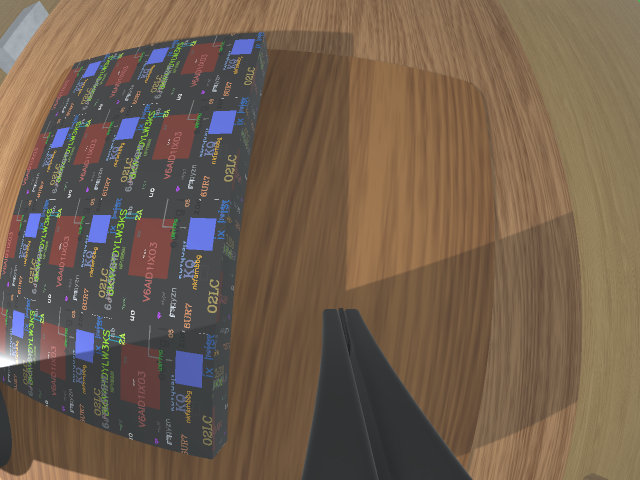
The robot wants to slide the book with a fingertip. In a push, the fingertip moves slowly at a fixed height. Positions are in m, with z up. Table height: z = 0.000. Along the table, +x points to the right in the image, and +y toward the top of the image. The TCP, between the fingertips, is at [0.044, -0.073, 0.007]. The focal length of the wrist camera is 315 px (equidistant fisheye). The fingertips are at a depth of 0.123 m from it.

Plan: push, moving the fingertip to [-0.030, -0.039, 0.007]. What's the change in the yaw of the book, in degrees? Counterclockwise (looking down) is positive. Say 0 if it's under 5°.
0
